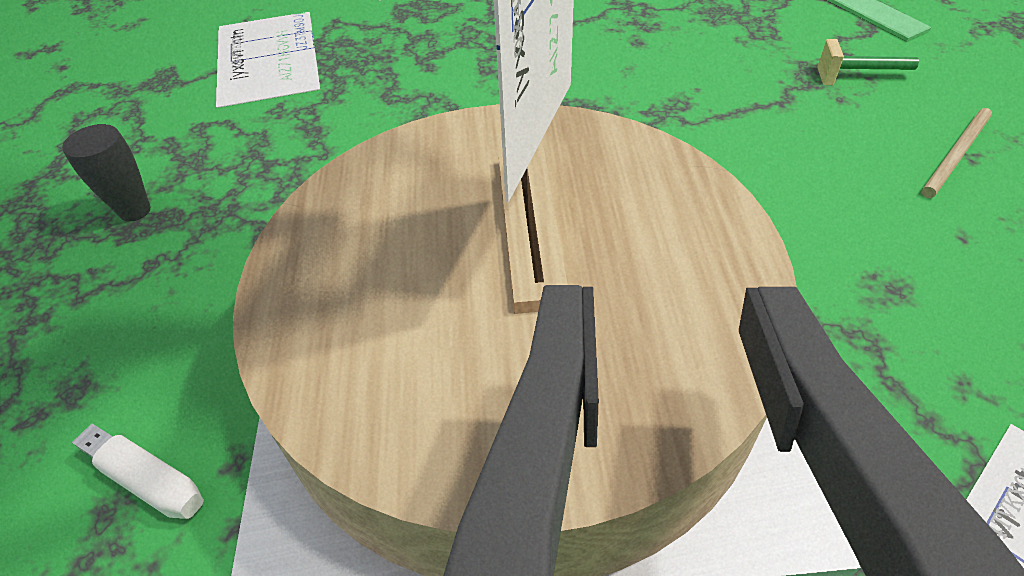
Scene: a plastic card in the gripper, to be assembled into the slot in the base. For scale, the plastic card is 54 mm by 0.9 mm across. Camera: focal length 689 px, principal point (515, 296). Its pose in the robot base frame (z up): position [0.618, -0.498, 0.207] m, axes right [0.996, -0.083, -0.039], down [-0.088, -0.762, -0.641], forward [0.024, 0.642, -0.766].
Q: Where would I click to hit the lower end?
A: (540, 138)

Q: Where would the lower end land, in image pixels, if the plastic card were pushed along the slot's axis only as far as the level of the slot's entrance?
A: (541, 229)

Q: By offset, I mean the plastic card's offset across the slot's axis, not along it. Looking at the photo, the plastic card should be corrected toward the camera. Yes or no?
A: No

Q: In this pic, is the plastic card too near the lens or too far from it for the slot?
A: Too near

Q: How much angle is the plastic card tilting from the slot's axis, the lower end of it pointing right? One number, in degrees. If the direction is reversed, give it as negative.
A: 0

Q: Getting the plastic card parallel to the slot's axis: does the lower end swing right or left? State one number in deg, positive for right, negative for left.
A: 0

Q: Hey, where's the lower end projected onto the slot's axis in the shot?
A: (527, 126)

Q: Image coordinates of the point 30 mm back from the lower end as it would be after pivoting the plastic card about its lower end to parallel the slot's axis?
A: (539, 37)

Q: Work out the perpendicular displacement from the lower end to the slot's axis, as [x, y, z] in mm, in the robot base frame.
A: [-3.1, 6.0, 0.0]

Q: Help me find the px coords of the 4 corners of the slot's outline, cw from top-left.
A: (518, 162), (526, 161), (544, 282), (534, 283)

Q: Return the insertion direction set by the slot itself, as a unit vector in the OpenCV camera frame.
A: [0.04, 0.64, 0.77]

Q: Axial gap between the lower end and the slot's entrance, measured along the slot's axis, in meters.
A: 0.0350 m

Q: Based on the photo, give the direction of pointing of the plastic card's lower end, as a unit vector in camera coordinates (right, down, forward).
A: [0.03, 0.64, 0.77]

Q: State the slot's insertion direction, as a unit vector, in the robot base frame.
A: [0.00, 0.00, -1.00]

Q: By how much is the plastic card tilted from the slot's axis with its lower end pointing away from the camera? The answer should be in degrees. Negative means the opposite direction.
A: 0

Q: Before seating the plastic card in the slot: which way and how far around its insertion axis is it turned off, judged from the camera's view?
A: clockwise 24°

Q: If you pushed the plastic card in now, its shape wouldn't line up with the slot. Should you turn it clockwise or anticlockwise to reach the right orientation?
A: Turn it anticlockwise.

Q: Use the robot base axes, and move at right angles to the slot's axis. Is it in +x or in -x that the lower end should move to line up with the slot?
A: -x

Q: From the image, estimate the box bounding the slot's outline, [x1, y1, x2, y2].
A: [518, 161, 544, 283]

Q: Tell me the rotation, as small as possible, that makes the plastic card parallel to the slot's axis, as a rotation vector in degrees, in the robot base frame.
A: [0, 0, 0]

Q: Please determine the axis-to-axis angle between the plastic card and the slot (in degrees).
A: 0°
